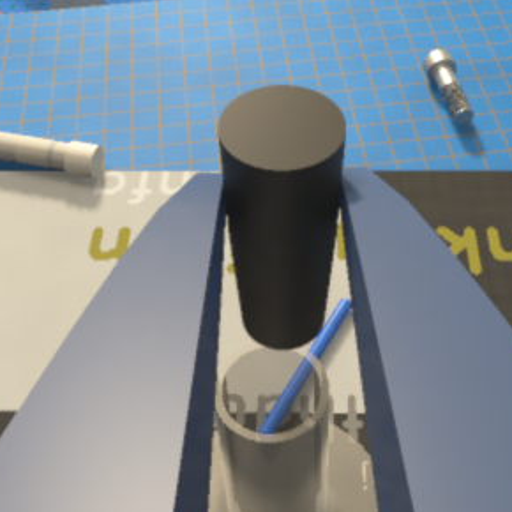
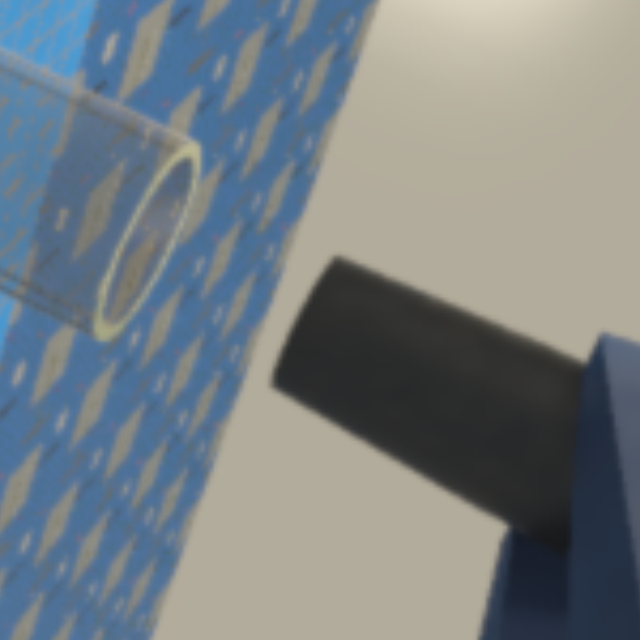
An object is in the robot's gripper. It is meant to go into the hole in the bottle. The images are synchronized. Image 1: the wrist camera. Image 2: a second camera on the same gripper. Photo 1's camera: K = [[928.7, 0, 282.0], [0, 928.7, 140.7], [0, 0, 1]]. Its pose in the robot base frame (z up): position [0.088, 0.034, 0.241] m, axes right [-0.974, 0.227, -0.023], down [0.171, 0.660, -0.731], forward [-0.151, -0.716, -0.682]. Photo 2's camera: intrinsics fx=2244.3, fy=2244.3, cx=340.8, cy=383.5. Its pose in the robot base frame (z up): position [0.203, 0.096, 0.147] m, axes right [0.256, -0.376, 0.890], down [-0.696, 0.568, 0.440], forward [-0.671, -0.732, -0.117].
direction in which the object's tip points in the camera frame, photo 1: [0.00, 0.74, 0.68]
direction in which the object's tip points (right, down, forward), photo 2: [-0.89, -0.45, 0.10]
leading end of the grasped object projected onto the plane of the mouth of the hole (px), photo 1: (285, 367)
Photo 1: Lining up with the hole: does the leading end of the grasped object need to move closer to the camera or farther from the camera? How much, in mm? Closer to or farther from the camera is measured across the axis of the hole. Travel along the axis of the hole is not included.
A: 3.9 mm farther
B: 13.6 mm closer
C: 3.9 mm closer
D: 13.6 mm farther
C
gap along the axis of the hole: 15.0 mm
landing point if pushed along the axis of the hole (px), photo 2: (158, 249)
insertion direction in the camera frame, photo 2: [-0.89, -0.44, 0.12]
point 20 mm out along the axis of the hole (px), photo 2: (349, 340)
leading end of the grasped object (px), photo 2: (304, 321)
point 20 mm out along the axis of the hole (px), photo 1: (267, 317)
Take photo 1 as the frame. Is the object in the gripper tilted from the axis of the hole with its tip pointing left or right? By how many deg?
1° left
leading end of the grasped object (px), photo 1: (283, 315)
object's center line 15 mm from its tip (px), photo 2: (452, 396)
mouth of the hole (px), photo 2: (149, 242)
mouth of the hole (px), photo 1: (271, 388)
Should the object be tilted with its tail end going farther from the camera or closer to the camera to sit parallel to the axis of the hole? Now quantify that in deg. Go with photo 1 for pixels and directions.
0°
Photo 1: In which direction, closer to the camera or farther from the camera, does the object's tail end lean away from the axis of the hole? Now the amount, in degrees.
0°
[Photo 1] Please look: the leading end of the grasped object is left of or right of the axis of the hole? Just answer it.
right
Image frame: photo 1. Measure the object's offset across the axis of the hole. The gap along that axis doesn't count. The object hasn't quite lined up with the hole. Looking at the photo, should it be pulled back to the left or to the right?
It should be pulled back to the left.
